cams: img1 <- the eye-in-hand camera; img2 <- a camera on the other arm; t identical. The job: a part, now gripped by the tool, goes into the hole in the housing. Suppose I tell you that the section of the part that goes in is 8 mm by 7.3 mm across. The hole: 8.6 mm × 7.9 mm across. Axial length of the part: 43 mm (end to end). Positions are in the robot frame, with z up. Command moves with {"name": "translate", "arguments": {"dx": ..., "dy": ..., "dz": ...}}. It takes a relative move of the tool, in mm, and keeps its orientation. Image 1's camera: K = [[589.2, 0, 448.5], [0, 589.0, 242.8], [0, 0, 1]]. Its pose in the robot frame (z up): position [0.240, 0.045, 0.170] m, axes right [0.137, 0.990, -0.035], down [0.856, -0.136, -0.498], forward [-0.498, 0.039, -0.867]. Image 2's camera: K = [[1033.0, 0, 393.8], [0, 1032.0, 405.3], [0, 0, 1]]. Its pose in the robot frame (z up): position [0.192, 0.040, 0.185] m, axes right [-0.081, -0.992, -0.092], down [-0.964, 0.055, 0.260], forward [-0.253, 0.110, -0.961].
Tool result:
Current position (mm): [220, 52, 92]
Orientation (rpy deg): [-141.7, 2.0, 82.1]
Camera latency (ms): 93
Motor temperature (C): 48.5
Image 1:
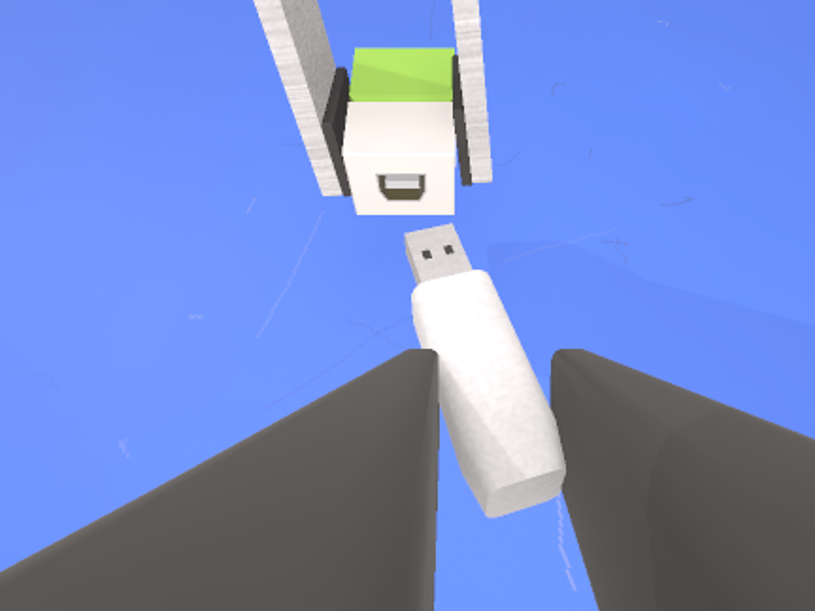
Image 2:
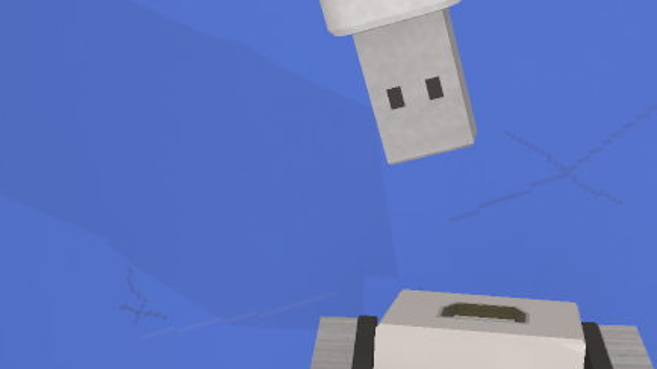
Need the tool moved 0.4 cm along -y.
{"name": "translate", "arguments": {"dx": 0, "dy": -4, "dz": 0}}

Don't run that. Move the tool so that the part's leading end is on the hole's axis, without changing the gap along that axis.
{"name": "translate", "arguments": {"dx": -1, "dy": -6, "dz": -7}}
